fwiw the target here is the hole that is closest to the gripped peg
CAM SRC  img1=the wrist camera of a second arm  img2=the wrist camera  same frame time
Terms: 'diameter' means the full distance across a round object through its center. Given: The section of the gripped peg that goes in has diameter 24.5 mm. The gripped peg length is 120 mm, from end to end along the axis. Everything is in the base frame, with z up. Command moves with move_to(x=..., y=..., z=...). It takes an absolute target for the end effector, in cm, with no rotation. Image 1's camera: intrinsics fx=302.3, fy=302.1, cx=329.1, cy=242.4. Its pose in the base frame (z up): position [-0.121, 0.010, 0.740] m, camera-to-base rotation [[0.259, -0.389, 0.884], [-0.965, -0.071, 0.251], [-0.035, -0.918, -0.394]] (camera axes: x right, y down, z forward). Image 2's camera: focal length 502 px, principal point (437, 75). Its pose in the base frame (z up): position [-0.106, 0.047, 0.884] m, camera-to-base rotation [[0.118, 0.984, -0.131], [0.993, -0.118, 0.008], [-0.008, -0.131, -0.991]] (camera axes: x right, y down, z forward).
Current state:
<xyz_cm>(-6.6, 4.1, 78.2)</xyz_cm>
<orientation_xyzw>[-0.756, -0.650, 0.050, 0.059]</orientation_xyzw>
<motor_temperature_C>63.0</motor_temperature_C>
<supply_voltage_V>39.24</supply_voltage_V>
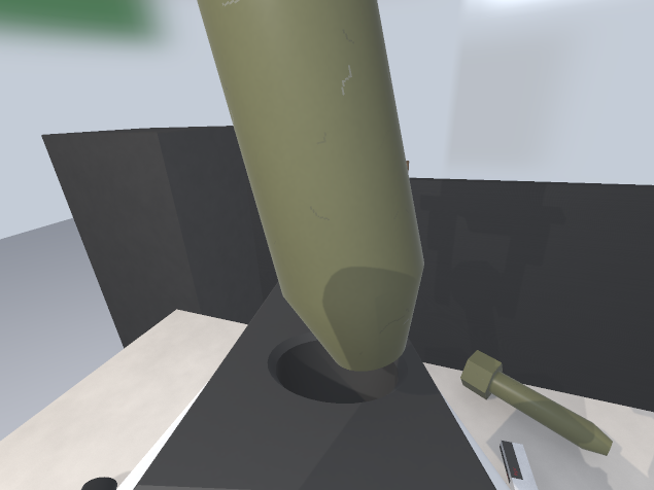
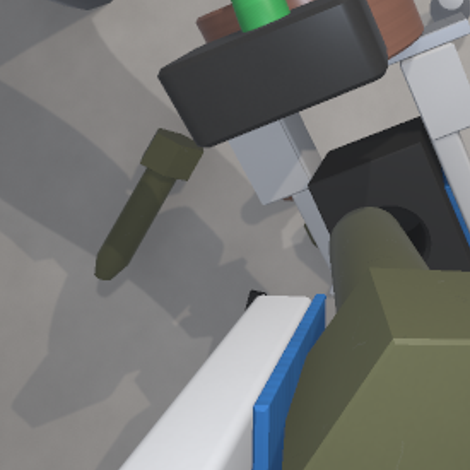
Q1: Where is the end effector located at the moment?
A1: (-6.6, 4.1, 78.2)
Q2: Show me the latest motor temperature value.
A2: 63.0 C
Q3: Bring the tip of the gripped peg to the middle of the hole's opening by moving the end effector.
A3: move_to(x=-5.9, y=4.9, z=77.0)
